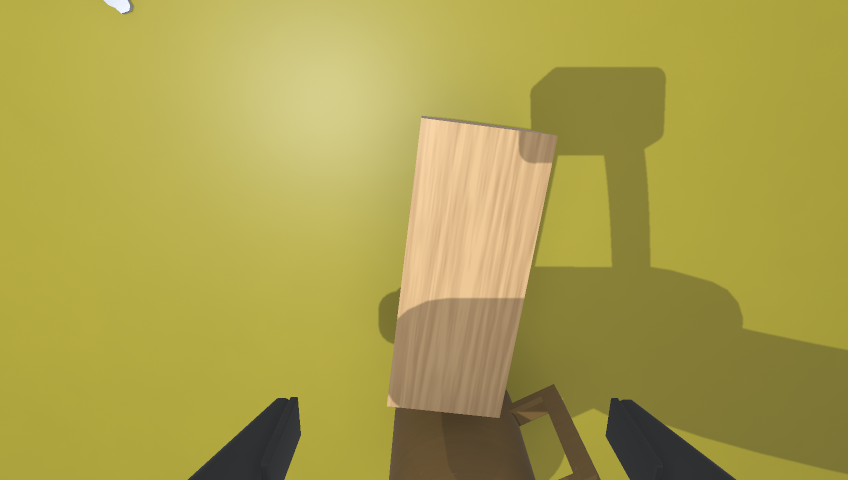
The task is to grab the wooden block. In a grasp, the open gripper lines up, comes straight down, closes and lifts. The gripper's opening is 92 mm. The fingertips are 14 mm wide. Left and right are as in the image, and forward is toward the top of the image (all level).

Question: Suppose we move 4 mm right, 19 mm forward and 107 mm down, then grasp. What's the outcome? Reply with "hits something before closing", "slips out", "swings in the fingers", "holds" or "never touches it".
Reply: holds

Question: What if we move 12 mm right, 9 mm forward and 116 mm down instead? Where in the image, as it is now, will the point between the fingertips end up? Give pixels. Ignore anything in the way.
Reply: [461, 260]

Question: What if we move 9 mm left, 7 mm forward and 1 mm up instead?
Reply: [422, 400]

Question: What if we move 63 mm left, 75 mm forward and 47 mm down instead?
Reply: [269, 146]

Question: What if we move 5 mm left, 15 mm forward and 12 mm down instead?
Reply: [435, 349]

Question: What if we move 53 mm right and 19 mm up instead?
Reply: [663, 463]

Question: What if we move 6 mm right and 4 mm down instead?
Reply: [474, 406]

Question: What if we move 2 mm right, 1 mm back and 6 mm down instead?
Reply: [460, 404]

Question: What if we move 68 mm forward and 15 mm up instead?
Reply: [464, 203]
